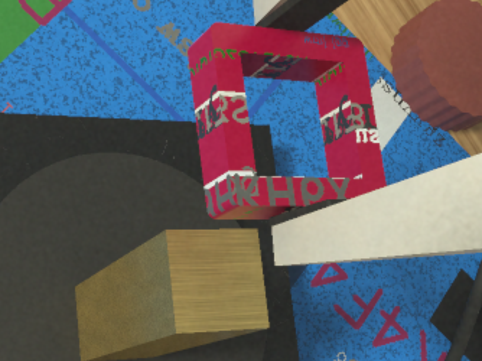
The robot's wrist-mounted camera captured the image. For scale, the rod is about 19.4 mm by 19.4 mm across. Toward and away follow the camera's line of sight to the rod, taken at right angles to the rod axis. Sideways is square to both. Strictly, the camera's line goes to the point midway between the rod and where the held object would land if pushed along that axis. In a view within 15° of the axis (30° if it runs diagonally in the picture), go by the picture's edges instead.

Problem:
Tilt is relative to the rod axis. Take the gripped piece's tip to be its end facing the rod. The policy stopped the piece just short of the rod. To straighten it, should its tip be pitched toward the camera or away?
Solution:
Its tip should be pitched away from the camera.
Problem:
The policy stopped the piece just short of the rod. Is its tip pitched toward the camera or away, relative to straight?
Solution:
Its tip is pitched toward the camera.
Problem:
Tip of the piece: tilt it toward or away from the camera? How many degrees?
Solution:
Away, 3°
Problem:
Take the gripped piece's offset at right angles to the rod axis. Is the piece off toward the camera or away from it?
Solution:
away
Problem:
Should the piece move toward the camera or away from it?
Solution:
toward
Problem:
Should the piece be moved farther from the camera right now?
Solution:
No
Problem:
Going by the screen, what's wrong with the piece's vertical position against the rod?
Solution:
It's high
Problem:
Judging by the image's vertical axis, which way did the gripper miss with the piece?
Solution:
Up
